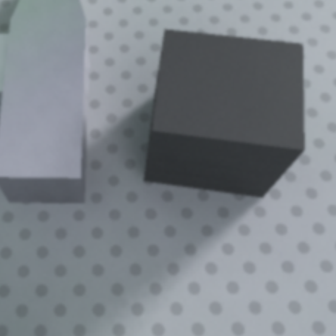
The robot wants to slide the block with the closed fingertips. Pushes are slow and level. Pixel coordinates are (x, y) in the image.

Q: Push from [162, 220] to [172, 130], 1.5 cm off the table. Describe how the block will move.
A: It slides, and turns clockwise by about 30° (seen from above).

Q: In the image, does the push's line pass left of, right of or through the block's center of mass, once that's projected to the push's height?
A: Left of it

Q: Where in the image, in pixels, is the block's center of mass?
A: [216, 118]
